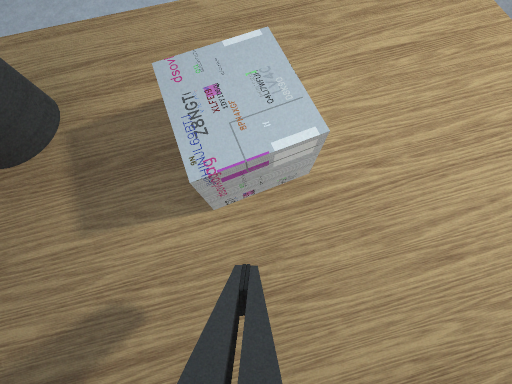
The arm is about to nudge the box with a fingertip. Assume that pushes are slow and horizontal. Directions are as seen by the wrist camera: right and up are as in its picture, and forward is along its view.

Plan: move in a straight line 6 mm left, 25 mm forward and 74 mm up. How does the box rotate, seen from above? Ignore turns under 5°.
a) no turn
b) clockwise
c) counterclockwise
a

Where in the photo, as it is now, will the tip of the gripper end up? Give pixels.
(239, 141)

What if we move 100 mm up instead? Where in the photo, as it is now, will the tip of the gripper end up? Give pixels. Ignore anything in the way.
(246, 77)

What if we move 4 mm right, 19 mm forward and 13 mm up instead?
(254, 241)
